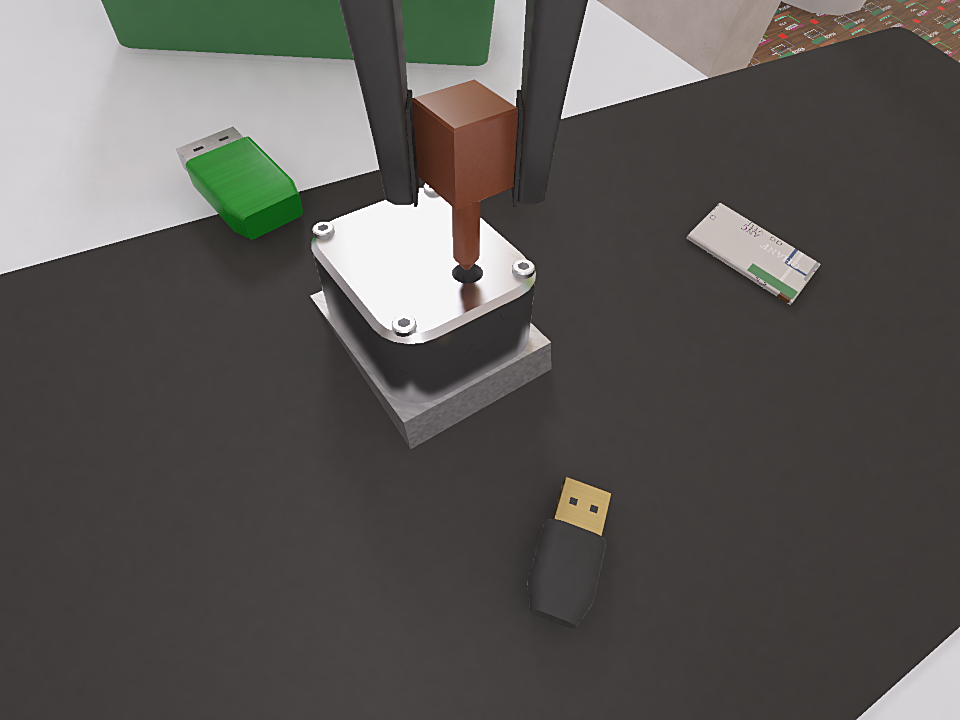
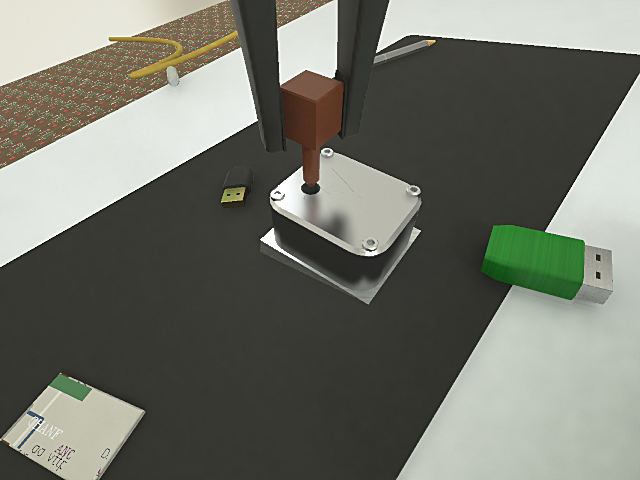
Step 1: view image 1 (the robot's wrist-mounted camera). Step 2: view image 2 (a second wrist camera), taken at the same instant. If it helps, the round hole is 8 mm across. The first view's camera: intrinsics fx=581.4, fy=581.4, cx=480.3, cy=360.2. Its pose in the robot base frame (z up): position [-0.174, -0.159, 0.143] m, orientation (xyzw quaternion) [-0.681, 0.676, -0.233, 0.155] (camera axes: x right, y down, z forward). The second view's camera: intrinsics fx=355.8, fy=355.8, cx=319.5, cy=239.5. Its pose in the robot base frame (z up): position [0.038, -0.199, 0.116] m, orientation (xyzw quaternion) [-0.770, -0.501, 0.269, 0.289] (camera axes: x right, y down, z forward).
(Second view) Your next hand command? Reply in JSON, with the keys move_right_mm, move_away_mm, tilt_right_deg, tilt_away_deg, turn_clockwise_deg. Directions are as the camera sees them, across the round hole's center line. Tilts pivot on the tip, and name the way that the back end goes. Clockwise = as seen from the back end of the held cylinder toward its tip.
{"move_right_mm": -0.3, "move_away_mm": 0.1, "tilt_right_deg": 0, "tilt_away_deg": 0, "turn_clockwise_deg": 0}
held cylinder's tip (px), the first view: (466, 268)
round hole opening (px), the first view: (467, 272)
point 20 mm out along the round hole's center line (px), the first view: (466, 205)
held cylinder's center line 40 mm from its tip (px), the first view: (465, 111)
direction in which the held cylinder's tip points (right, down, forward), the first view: [-0.01, 0.64, 0.76]
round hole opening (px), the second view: (310, 188)
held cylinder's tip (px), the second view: (311, 185)
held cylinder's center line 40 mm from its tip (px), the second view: (310, 89)
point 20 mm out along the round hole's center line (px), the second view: (310, 146)
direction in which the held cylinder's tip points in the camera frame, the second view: [-0.01, 0.64, 0.76]
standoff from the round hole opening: 1.4 mm
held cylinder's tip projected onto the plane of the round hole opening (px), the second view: (311, 188)
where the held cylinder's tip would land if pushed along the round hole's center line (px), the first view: (466, 272)
